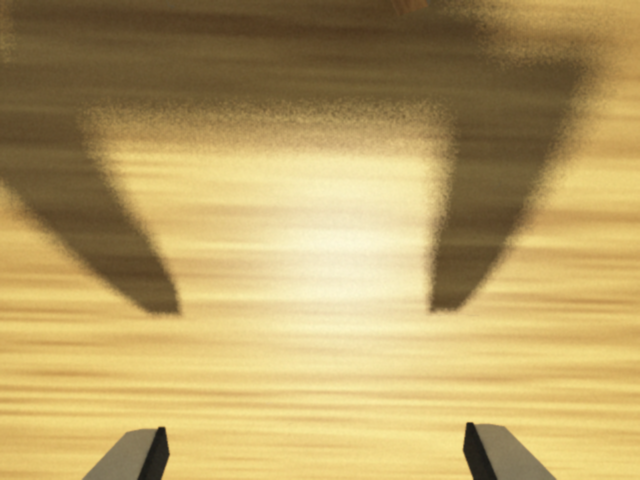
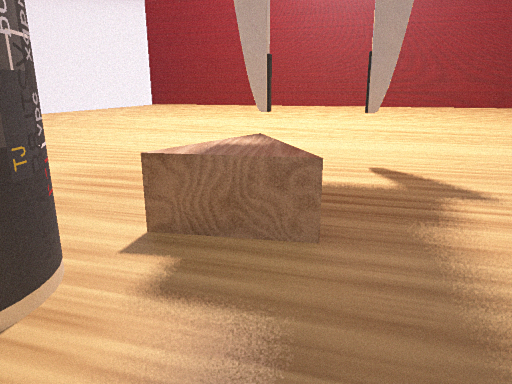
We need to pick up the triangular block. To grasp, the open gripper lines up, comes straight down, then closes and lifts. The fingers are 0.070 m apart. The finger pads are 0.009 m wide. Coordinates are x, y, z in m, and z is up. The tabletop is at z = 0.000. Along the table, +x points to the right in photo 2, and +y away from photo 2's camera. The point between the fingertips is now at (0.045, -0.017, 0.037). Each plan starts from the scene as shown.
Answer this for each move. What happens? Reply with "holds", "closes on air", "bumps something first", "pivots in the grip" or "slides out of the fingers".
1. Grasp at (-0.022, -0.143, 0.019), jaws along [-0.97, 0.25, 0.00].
bumps something first
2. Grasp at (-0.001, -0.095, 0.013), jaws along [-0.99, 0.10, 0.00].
closes on air
